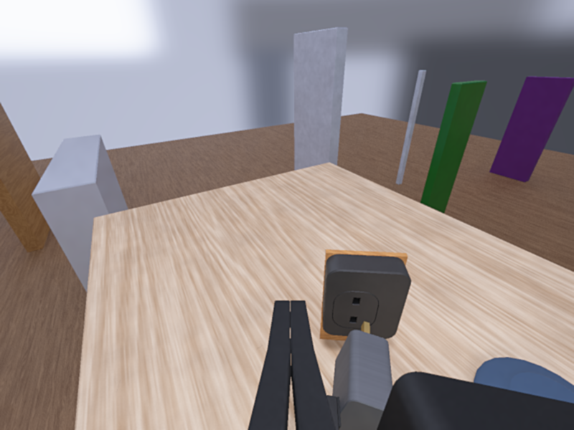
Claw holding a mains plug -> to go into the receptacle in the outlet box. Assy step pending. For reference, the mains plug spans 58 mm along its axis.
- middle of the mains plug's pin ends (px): (360, 333)
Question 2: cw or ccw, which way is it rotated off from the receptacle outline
cw
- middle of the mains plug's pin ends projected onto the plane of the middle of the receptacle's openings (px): (357, 311)
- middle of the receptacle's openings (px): (354, 310)
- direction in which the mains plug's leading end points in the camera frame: [0.23, -0.50, 0.84]
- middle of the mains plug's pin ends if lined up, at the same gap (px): (357, 332)
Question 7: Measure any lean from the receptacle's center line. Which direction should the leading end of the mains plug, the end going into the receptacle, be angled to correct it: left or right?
left
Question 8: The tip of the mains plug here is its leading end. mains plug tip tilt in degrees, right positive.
8
